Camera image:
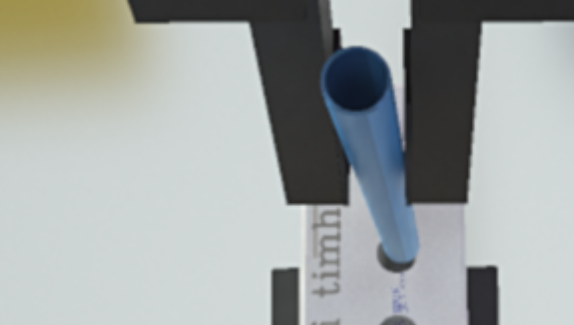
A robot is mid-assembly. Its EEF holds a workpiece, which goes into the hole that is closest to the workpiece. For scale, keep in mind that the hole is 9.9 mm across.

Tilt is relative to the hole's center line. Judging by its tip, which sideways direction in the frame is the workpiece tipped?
Right

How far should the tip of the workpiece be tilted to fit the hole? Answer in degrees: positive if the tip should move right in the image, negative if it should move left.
-2°

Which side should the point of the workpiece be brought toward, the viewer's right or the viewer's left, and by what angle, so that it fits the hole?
The viewer's left, 2°

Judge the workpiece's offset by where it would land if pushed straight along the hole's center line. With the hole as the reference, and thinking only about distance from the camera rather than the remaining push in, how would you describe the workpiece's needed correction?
Further from the camera

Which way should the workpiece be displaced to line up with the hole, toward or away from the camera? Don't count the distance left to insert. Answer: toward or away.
away

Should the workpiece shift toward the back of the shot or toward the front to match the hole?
Toward the back

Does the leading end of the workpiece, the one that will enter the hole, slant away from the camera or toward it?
away

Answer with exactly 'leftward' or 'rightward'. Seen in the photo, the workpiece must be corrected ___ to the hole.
leftward

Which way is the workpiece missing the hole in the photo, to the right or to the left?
It's missing it to the right.

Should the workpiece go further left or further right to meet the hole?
left
